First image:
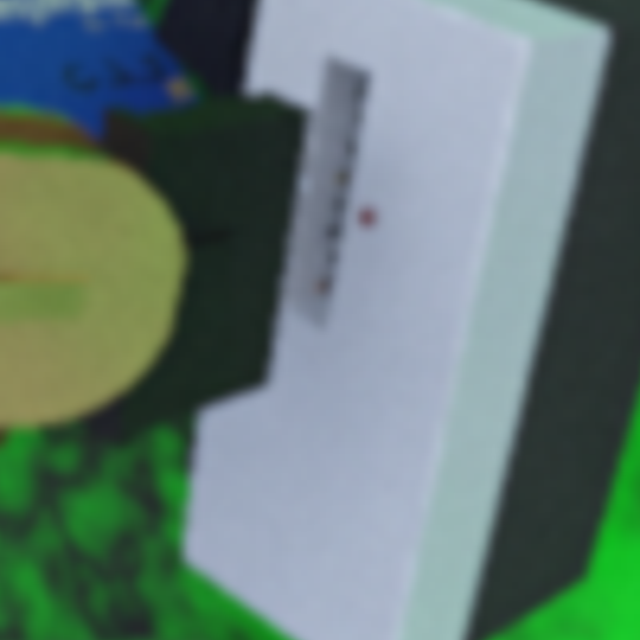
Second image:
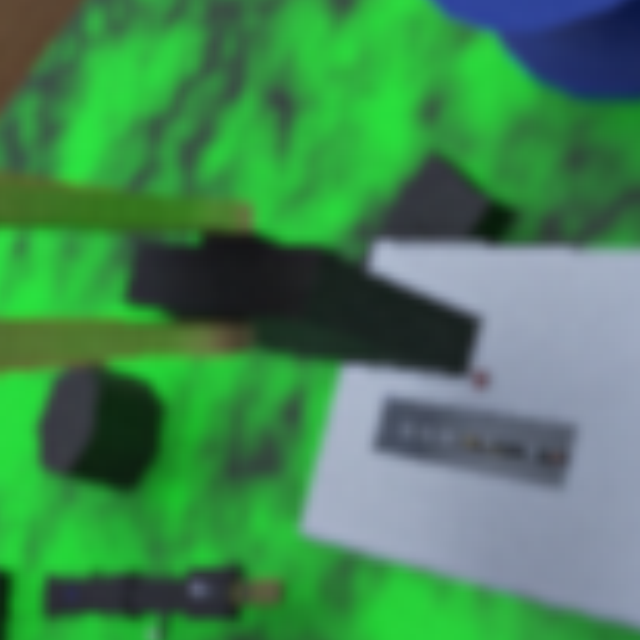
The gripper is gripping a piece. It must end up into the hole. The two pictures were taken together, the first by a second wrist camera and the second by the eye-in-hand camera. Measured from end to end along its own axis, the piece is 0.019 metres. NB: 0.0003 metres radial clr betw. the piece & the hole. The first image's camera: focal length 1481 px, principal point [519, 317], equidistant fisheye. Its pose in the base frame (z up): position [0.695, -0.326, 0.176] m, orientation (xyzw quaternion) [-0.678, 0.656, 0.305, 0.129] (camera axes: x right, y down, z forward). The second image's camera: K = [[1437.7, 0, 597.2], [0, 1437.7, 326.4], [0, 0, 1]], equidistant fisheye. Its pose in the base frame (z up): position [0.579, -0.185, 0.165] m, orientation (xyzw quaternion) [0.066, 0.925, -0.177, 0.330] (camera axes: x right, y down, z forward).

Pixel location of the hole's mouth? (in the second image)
[467, 439]
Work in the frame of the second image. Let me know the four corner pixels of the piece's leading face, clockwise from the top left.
[297, 303], [486, 318], [470, 381], [283, 358]
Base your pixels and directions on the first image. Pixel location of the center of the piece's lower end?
[270, 241]
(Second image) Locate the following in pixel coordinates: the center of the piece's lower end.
[377, 339]
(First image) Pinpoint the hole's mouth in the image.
[325, 195]
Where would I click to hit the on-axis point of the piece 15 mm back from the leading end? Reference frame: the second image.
[246, 289]
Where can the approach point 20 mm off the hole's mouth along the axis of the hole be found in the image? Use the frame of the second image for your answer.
[307, 385]
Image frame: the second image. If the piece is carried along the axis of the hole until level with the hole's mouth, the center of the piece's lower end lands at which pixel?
[480, 378]
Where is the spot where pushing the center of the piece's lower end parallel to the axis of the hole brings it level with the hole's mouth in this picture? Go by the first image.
[370, 215]
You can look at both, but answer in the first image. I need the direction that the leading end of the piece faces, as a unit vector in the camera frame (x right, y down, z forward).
[0.58, -0.23, 0.78]
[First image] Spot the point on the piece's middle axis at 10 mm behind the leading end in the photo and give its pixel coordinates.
[188, 263]
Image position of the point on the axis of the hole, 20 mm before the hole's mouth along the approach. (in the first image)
[173, 232]
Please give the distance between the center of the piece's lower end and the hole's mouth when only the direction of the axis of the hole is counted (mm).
13.6 mm
